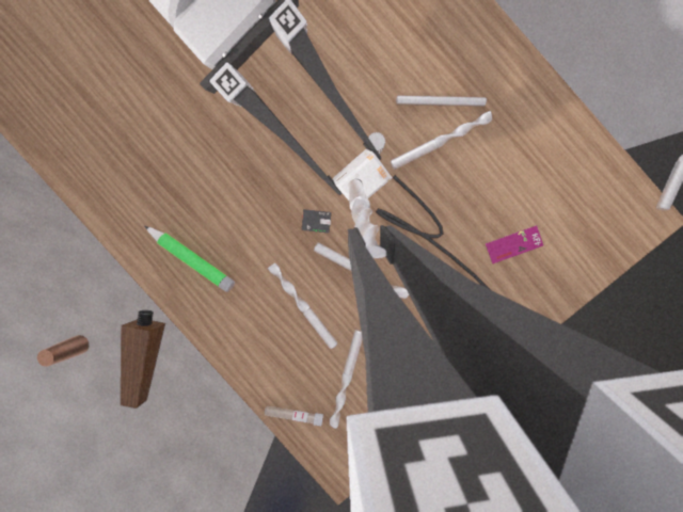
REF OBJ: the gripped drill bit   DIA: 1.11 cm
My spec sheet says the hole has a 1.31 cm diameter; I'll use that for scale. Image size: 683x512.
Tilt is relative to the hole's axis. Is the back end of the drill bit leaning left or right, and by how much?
Left, 6°
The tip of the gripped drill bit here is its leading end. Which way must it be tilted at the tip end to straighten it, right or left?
left
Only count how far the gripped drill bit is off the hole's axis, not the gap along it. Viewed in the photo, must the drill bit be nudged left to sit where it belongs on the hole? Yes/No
No
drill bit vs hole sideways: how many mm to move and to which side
3.2 mm, right
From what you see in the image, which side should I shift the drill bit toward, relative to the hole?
The right
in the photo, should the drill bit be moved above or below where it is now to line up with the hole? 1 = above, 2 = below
2
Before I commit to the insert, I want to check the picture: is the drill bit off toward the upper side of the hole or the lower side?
It's off toward the upper side in the picture.
